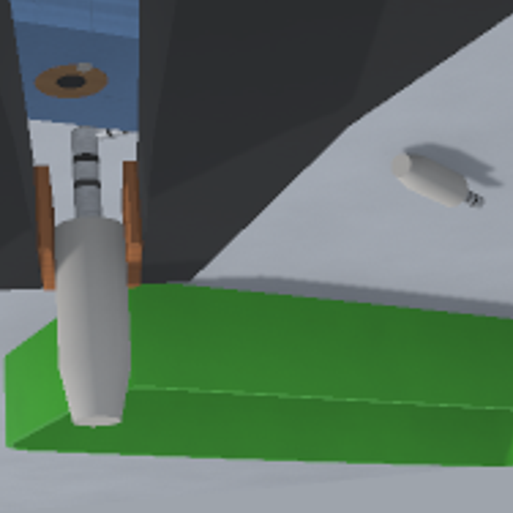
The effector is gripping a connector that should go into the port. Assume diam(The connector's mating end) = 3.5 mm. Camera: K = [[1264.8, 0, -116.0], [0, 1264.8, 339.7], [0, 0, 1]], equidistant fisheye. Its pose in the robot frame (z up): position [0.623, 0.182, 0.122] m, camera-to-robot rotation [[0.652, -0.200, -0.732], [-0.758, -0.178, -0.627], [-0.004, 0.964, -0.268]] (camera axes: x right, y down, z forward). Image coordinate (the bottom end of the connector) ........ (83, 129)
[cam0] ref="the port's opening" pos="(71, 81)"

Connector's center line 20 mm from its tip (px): (91, 274)
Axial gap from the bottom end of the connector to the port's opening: 9 mm
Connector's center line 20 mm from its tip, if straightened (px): (91, 274)
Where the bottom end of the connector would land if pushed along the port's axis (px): (79, 68)
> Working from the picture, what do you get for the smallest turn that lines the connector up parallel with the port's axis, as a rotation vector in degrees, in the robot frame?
[0, 0, 0]
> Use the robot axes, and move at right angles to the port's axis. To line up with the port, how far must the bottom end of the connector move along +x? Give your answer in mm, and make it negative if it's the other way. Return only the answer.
-3
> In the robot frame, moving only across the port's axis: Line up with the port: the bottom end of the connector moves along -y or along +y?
-y
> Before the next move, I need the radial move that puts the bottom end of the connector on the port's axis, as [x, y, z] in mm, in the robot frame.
[-3.5, -2.2, 0.0]
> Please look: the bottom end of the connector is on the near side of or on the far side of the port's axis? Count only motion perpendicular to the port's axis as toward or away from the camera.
Near side
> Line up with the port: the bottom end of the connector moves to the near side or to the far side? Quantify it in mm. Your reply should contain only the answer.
Far side, 4 mm
